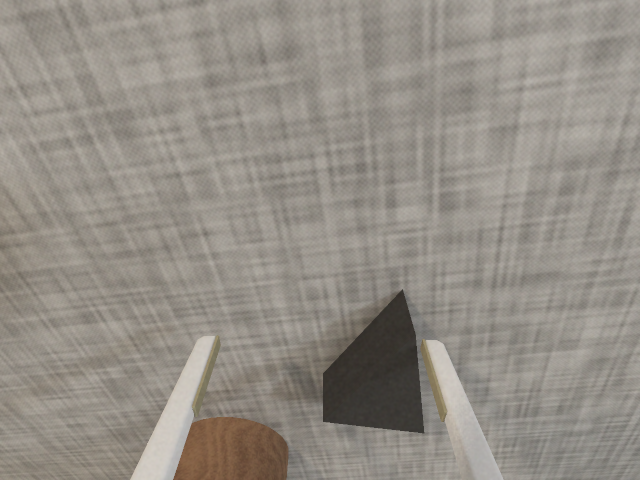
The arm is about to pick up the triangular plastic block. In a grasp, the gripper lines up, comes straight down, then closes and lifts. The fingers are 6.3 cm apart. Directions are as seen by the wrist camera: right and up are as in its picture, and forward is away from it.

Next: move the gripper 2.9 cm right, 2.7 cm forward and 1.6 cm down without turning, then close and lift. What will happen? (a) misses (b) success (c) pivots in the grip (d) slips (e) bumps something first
b

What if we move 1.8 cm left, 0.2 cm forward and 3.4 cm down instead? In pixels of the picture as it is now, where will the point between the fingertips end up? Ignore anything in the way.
[265, 445]

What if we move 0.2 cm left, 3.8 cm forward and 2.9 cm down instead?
[316, 385]

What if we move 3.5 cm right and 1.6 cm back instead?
[452, 358]

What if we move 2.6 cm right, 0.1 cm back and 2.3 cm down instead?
[405, 416]

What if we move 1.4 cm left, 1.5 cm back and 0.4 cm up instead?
[269, 343]
